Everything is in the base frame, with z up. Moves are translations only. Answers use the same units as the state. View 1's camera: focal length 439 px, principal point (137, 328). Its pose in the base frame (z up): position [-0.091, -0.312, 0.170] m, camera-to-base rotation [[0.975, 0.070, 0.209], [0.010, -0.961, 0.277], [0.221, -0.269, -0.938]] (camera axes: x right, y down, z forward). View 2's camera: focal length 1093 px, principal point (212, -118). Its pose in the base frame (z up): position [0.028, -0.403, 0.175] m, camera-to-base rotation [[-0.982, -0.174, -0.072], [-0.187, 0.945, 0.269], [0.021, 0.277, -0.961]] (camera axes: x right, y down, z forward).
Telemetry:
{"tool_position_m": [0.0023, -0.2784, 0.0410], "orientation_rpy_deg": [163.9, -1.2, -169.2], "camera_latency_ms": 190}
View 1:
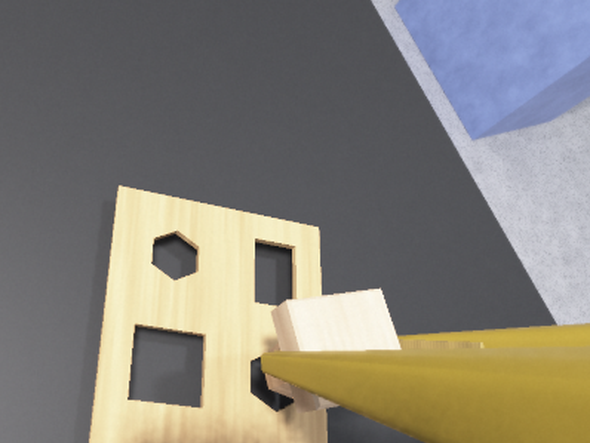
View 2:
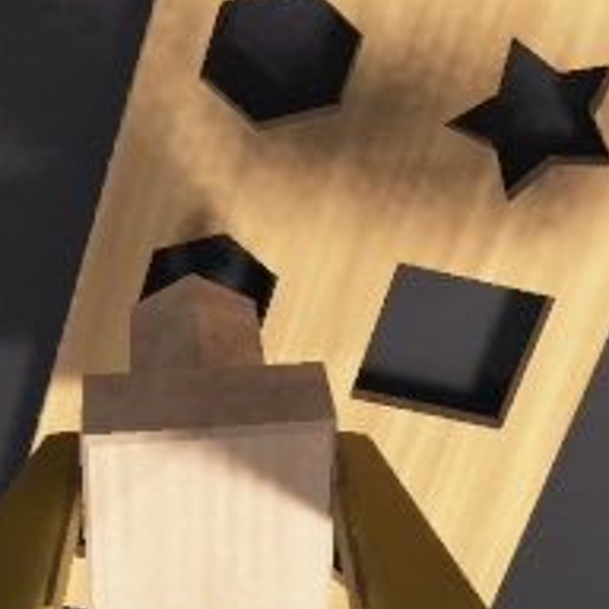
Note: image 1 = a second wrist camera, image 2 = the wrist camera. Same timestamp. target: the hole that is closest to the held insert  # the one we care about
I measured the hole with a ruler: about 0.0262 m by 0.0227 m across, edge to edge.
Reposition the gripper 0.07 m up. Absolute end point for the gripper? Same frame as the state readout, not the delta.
[0.0023, -0.2784, 0.1110]

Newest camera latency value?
190 ms
